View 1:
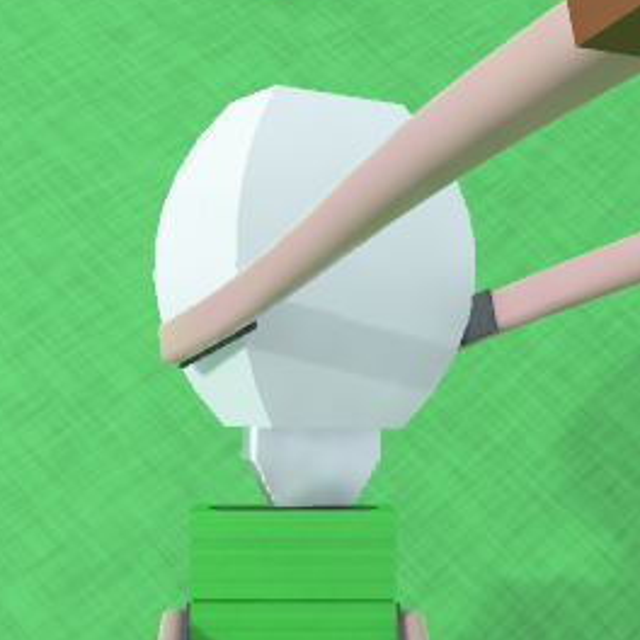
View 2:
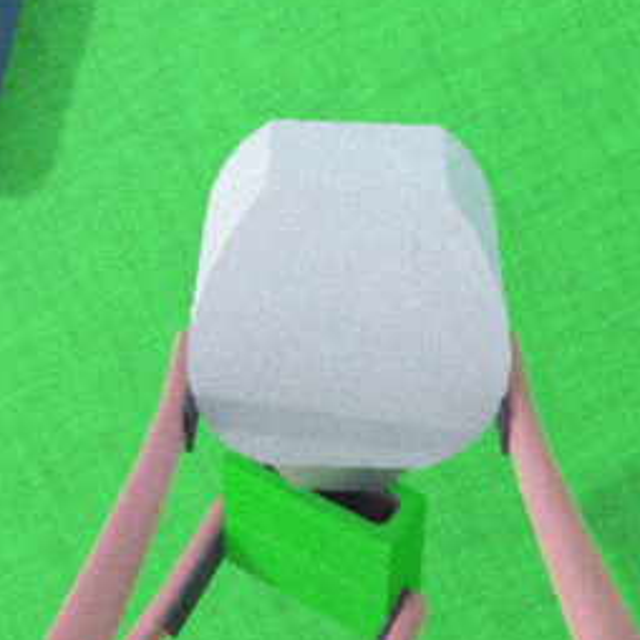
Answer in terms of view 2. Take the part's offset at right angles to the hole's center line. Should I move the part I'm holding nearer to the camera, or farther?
I should move it farther.
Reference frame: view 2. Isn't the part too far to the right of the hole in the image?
Yes
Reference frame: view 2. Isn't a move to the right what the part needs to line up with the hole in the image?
No
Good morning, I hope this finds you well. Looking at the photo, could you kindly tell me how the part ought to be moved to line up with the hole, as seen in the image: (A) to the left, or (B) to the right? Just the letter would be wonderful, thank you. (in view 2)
A
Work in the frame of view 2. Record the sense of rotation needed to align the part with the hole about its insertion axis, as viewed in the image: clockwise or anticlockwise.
clockwise
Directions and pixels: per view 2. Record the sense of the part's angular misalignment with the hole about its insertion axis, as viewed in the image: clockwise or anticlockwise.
anticlockwise
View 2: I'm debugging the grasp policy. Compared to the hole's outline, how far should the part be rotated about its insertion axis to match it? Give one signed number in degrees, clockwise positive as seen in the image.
31°
